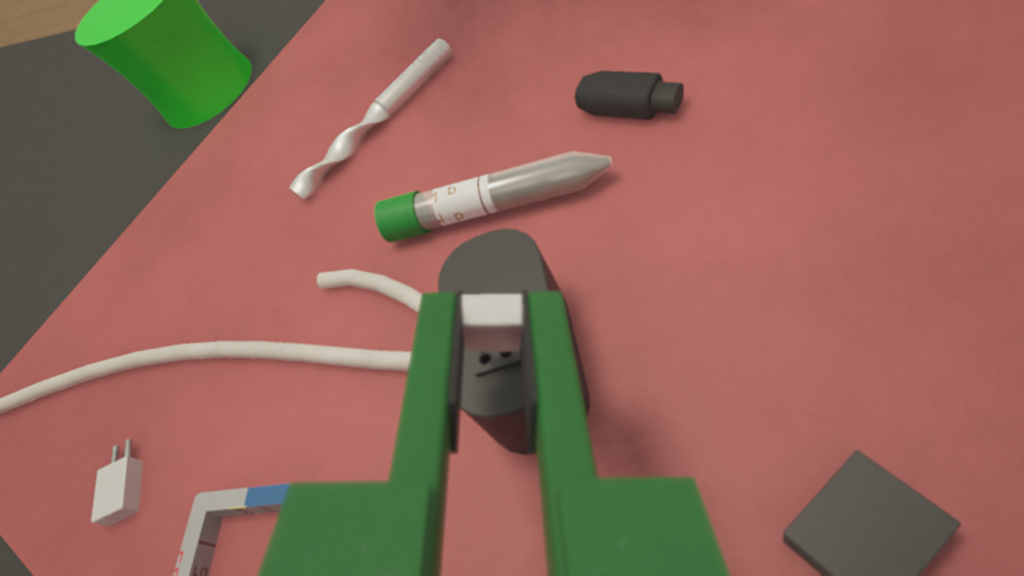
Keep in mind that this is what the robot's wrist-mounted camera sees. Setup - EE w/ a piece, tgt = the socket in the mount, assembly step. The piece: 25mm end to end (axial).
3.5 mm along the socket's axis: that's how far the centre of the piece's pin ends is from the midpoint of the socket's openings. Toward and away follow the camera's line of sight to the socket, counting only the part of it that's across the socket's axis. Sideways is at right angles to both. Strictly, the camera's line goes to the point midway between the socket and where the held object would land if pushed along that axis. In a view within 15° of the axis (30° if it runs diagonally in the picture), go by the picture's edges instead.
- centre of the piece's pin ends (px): (492, 348)
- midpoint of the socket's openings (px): (495, 355)
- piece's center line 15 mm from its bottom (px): (492, 326)
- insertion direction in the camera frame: [0.34, 0.52, 0.78]
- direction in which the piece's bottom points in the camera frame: [-0.02, 0.38, 0.92]
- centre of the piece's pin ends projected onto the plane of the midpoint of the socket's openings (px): (498, 355)
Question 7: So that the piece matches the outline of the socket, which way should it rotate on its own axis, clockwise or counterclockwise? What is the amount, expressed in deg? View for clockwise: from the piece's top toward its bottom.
10° counterclockwise
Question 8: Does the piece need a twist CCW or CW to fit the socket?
It needs a 10° twist CCW.
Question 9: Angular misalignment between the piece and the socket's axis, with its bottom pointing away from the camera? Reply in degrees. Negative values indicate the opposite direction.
21
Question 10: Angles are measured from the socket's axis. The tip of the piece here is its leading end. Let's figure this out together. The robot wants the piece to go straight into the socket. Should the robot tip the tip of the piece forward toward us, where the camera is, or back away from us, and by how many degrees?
Forward toward us, 21 degrees.
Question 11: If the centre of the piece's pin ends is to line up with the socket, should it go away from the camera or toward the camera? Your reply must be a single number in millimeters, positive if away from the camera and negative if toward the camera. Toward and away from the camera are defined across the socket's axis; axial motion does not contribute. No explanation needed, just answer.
0.6
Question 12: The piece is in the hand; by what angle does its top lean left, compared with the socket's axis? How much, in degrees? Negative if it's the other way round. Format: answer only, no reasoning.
-10
